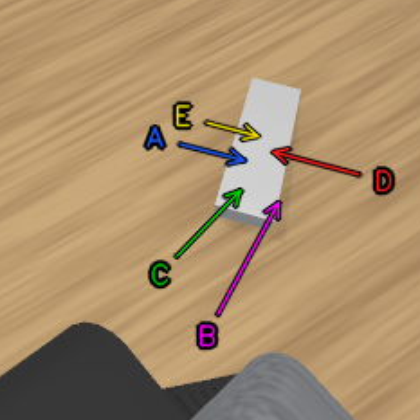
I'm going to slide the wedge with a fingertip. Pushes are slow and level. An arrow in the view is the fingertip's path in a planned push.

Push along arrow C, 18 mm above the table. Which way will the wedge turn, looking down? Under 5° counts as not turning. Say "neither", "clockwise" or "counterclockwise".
neither
